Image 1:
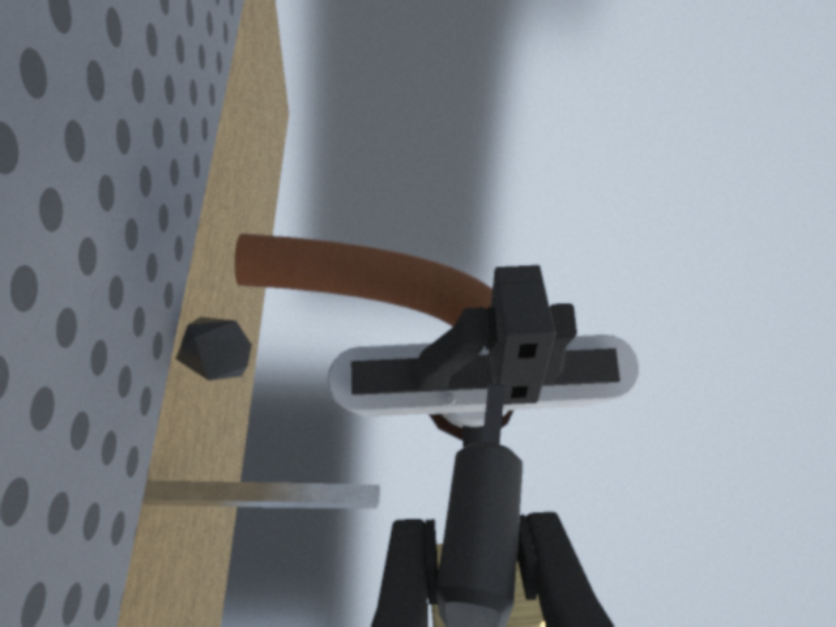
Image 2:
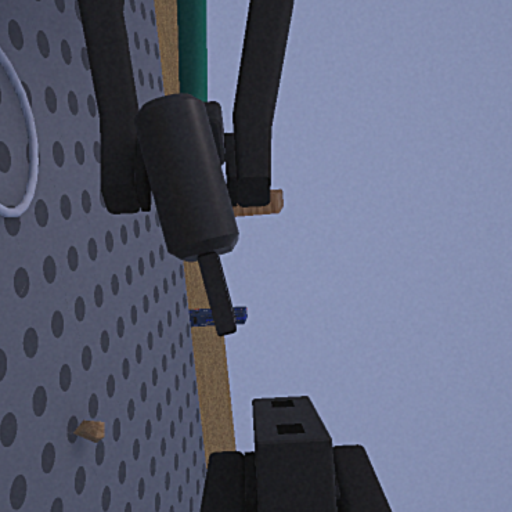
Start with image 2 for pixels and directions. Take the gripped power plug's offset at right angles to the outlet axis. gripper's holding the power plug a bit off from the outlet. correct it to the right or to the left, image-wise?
to the right

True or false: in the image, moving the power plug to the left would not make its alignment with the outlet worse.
False

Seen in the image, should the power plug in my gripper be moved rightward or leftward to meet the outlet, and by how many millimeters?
Rightward, 11.1 mm

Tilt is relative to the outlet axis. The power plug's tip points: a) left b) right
b

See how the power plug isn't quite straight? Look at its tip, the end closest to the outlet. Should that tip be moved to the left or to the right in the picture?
Left

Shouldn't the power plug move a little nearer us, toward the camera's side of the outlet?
Yes

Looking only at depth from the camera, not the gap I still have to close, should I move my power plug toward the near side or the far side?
Toward the near side.
